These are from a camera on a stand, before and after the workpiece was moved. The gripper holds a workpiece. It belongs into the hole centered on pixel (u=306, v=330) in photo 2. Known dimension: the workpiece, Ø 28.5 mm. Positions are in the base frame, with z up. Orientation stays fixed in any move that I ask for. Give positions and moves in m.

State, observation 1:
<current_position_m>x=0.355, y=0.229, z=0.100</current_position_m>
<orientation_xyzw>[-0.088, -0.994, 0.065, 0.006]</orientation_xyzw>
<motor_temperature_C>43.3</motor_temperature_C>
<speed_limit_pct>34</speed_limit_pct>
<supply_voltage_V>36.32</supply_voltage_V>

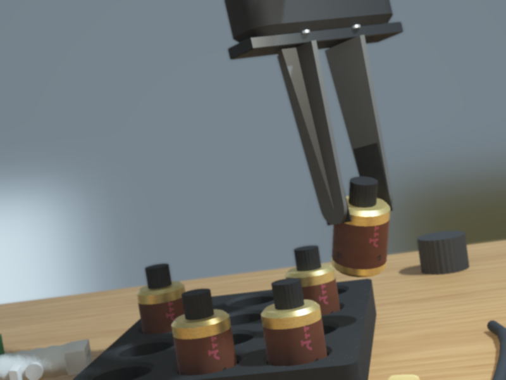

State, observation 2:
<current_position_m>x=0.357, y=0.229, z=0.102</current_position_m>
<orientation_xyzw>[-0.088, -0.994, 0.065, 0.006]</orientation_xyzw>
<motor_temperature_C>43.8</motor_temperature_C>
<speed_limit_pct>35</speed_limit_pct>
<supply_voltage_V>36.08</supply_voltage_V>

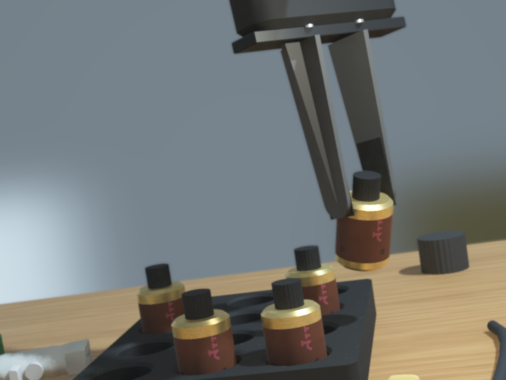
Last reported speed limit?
35%
